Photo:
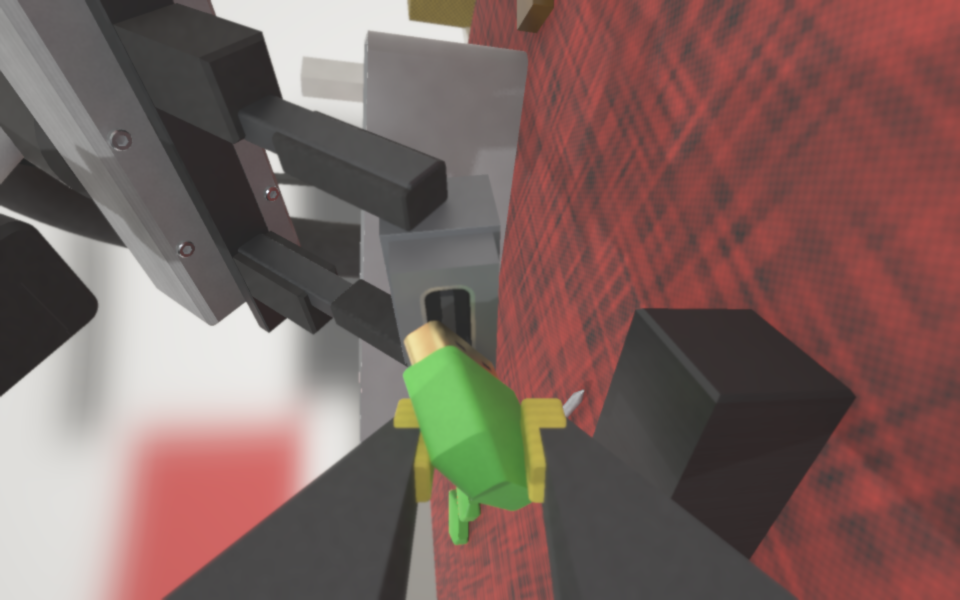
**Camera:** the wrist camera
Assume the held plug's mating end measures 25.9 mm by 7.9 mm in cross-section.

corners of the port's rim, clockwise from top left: (422, 291), (470, 286), (472, 369), (433, 373)

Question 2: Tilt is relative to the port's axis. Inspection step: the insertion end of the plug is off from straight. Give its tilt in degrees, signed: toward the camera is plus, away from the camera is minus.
2.9°
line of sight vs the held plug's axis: 58.2 degrees

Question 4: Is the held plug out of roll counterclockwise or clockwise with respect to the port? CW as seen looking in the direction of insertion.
counterclockwise
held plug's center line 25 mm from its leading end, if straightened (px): (466, 475)
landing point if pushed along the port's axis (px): (450, 343)
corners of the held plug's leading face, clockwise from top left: (399, 339), (435, 316), (494, 364), (464, 383)

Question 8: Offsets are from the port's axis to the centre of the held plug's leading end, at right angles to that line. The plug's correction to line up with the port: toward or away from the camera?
Toward
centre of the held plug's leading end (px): (451, 353)

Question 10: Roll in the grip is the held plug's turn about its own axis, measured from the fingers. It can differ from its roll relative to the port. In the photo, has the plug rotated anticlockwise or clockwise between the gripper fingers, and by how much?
It has rotated 27.5° anticlockwise between the fingers.

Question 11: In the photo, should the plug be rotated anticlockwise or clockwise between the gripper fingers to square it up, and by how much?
It should be rotated 27.5° clockwise between the fingers.

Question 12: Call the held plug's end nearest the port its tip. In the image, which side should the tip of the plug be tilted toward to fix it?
Right
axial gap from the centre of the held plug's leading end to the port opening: 2.5 mm
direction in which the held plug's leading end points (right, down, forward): [-0.35, -0.73, 0.59]

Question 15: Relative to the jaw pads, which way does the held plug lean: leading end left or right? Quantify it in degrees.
left, 20.6 degrees
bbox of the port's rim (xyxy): [422, 286, 472, 373]
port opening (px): (450, 334)
